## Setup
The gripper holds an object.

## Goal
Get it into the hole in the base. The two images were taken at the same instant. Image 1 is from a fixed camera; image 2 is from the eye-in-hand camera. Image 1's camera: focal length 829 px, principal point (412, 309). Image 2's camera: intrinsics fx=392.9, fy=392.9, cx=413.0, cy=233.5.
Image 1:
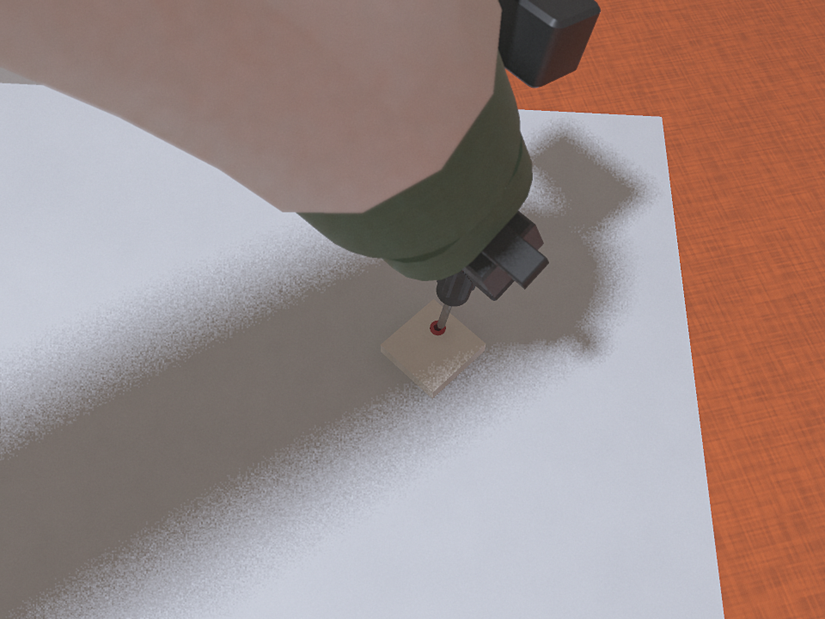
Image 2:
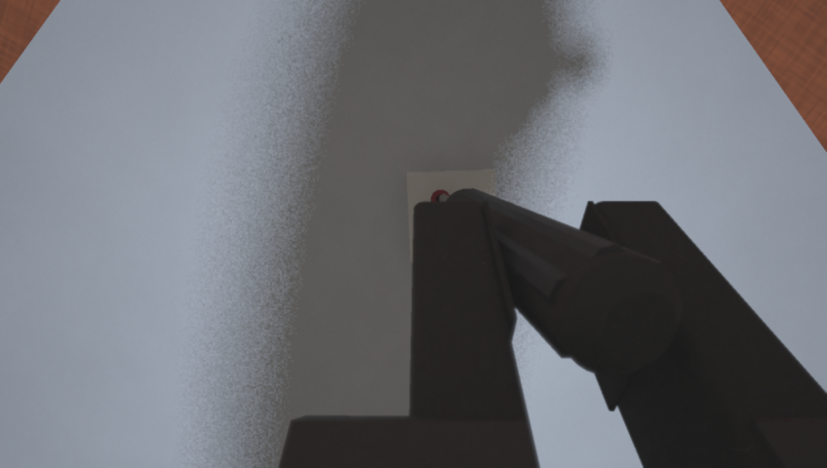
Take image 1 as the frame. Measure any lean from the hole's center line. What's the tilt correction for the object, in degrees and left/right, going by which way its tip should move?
6.6° right

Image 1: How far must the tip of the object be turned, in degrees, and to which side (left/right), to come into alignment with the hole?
6.6 degrees, right

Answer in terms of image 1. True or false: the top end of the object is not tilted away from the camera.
True

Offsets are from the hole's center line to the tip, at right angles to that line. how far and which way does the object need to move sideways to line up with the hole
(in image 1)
1.3 mm left
